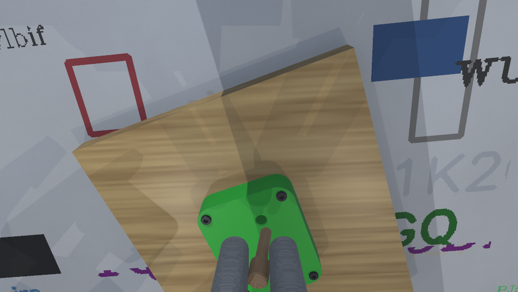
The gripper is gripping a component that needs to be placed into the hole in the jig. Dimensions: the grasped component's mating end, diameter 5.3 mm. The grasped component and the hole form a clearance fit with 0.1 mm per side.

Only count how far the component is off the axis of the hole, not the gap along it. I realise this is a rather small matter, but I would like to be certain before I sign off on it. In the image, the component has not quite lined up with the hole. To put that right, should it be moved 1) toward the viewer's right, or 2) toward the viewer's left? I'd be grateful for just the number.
2
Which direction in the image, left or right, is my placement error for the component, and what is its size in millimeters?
Right, 2.3 mm
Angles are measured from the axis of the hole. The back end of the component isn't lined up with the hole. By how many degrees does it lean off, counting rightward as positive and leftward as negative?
-7.7°
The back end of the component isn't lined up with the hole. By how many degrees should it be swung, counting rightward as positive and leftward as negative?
+7.7°
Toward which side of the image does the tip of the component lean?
Right
